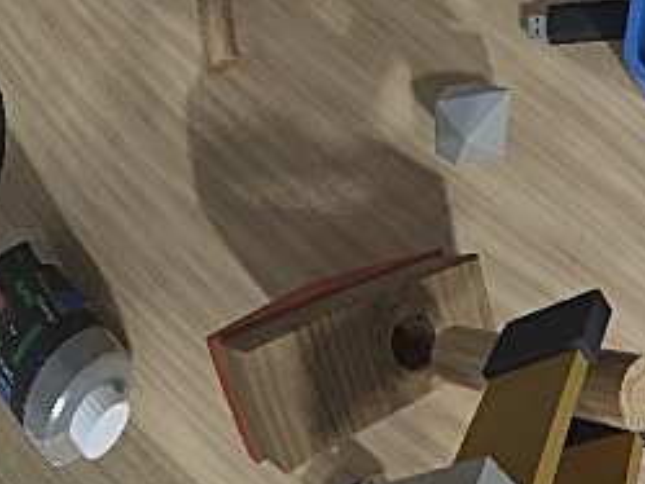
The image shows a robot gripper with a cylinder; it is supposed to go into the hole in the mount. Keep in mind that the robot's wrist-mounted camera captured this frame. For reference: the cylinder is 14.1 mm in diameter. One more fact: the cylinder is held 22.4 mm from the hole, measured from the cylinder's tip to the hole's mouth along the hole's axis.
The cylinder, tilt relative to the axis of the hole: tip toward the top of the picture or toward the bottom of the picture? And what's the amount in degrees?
3° up
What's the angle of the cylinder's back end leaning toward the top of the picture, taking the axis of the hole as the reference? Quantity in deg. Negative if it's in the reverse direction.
-3
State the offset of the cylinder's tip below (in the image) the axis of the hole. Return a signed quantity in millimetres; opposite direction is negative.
1.9
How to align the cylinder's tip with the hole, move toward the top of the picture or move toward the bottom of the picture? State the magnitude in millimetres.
1.9 mm up
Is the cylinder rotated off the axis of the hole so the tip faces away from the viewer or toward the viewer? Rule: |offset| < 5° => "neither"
neither
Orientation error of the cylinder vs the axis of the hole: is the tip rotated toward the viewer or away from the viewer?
toward
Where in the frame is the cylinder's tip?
x=454, y=354
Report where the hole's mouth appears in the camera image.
x=415, y=342
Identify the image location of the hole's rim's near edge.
x=392, y=339
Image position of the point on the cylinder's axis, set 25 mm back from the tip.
x=519, y=368
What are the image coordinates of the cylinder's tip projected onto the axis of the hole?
x=458, y=347
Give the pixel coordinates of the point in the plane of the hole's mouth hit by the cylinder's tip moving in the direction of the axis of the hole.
x=412, y=349
